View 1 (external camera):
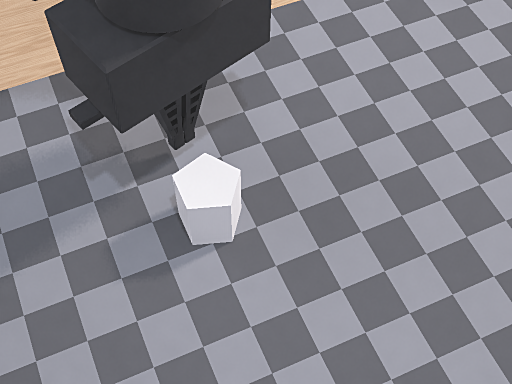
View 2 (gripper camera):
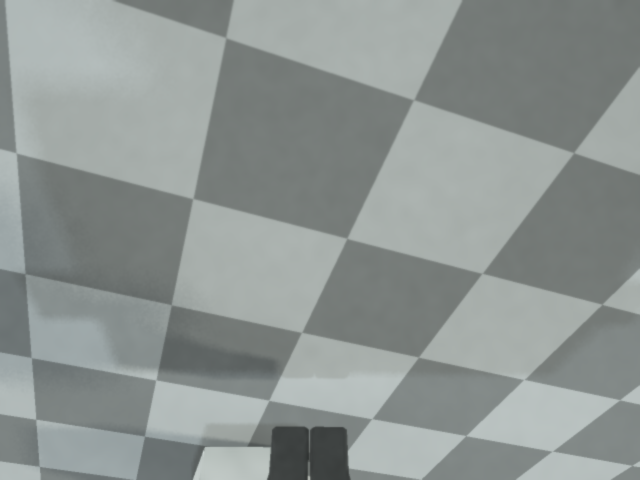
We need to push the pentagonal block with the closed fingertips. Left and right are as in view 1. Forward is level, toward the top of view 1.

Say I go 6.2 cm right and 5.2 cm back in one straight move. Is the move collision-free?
No.
